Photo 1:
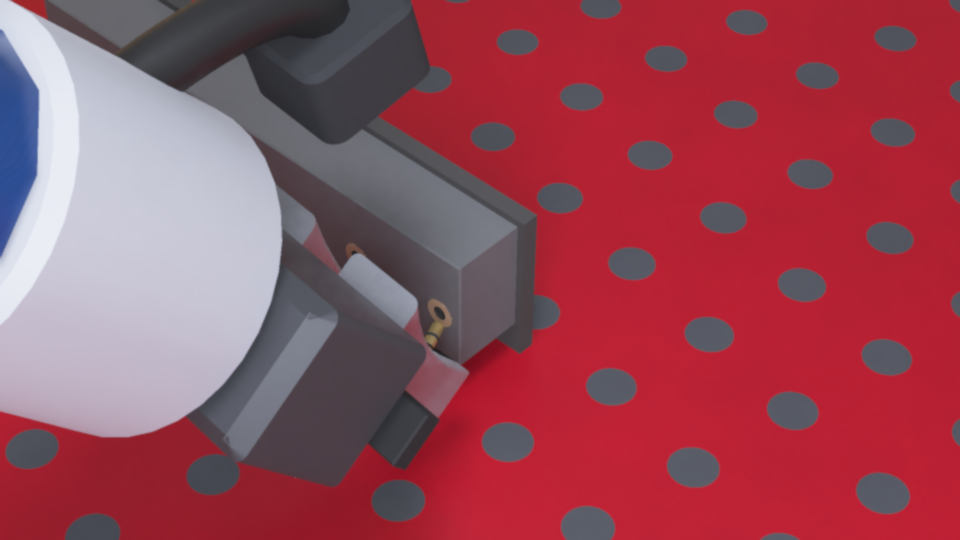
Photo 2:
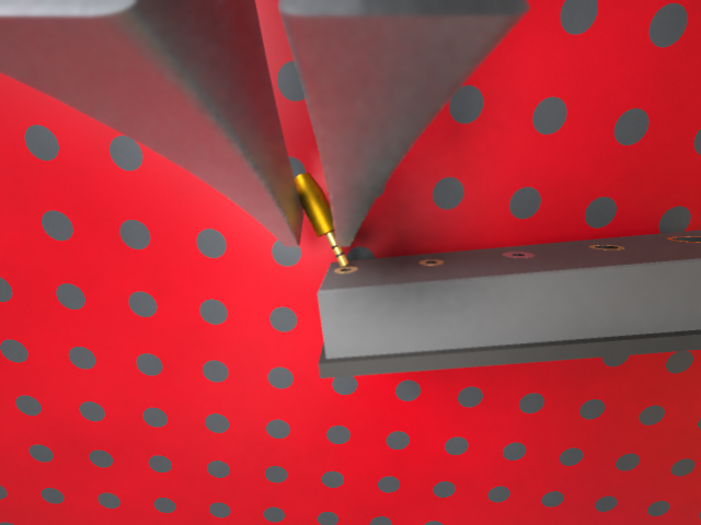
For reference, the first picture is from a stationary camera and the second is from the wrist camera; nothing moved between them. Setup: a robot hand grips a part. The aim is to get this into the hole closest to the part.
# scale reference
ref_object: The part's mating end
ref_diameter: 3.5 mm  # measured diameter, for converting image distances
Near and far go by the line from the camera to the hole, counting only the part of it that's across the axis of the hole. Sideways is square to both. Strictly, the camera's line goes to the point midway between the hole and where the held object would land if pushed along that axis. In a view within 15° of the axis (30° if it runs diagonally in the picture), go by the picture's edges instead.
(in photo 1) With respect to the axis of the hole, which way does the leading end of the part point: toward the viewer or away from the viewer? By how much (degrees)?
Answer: 6 degrees away
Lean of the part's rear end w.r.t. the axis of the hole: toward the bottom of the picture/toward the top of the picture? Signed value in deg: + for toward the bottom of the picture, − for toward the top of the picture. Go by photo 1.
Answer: +21
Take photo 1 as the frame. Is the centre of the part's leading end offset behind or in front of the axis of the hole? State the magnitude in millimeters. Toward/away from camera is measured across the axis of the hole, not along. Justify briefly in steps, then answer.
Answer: Photo 1: leading end at (439, 324), hole at (439, 313)
Photo 2: leading end at (345, 265), hole at (345, 269)
Let g be the gap along the axis, d the offset away from photo 1's camera, and s the offset downward in photo 1
s ≈ 2.3 mm
In photo 1 it looks 1.9 mm out along the axis: 0.86 g + 0.51 d = 1.9
In photo 2 it looks 0.0 mm across the axis (right is positive): 0.62 d - 0.78 s = 0.0
Solving: g = 0.5 mm, d = 2.9 mm
Final answer: 2.9 mm behind
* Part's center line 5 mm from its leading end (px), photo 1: (431, 338)
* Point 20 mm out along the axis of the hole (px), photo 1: (385, 353)
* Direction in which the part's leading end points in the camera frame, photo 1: [0.38, -0.72, 0.58]
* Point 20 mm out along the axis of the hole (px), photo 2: (340, 213)
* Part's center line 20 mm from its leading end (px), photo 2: (321, 217)
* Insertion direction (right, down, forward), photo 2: [0.09, 0.97, 0.25]
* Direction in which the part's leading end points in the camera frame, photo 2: [0.43, 0.90, 0.11]
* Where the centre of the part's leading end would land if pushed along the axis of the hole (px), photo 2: (345, 267)
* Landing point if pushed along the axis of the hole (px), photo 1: (440, 323)
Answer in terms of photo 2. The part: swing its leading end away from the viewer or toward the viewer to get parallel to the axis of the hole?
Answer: Away
